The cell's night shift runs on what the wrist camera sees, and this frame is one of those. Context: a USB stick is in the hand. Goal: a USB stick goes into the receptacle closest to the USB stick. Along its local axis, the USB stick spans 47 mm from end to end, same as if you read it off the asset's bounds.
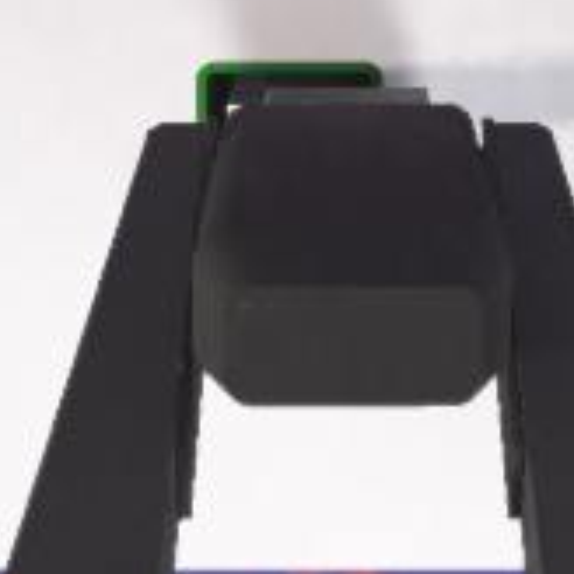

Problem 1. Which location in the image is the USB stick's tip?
(347, 116)

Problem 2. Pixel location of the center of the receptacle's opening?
(290, 105)

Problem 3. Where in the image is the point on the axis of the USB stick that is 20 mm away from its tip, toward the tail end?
(349, 192)

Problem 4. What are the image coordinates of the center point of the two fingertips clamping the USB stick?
(349, 149)

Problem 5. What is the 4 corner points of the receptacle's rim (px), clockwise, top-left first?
(205, 71), (374, 71), (373, 139), (206, 139)

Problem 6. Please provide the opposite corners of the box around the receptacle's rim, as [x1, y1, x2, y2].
[205, 71, 374, 139]

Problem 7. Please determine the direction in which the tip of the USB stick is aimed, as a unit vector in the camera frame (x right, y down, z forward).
[-0.01, -0.12, 0.99]

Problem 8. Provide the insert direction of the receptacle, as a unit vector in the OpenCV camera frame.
[0.00, -0.11, 0.99]

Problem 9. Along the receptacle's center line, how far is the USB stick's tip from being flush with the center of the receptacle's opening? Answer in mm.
Unclear from nearly end-on: roughly 0 to 10 mm. A side view would help.

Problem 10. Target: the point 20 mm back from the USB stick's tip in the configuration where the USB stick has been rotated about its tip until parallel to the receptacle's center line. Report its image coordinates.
(347, 191)

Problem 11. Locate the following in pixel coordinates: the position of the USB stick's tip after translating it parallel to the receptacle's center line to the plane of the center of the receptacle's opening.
(347, 105)

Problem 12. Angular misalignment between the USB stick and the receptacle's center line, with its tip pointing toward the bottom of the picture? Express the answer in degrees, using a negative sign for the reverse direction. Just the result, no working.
0
